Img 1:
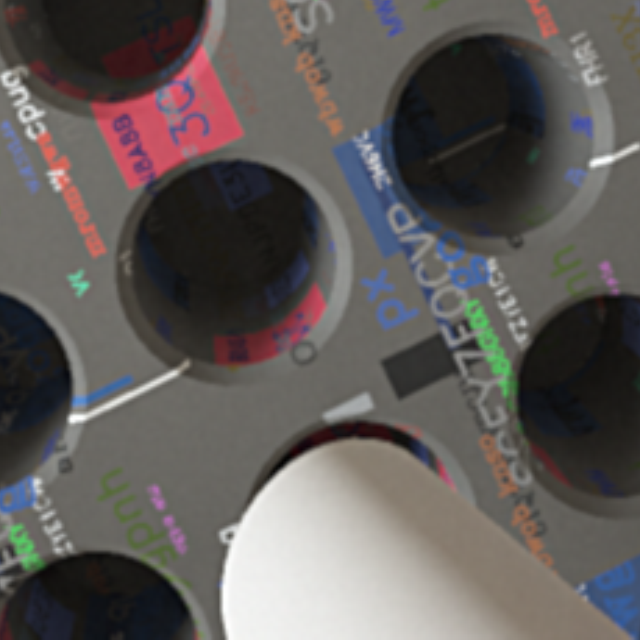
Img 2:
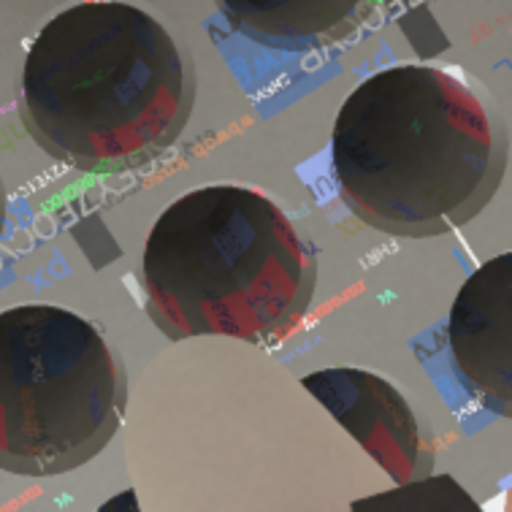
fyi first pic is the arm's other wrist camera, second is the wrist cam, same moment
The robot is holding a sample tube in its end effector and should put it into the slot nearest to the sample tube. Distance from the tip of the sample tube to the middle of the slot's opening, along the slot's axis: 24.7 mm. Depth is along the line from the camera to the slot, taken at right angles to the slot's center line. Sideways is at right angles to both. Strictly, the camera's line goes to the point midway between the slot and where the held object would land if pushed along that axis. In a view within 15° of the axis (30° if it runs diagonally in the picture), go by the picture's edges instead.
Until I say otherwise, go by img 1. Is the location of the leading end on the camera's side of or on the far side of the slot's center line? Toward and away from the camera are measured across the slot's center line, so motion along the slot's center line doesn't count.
camera's side
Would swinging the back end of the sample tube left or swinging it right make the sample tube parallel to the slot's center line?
left
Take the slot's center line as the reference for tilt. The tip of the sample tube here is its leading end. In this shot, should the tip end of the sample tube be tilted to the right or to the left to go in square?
It should be tilted to the right.
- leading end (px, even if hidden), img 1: (339, 565)
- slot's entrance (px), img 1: (361, 532)
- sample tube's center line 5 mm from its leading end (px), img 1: (363, 595)
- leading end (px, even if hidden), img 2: (220, 442)
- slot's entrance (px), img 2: (226, 269)
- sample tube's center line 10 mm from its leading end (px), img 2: (245, 483)
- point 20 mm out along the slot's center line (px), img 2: (281, 355)
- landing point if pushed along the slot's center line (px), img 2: (165, 317)
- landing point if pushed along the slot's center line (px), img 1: (307, 445)
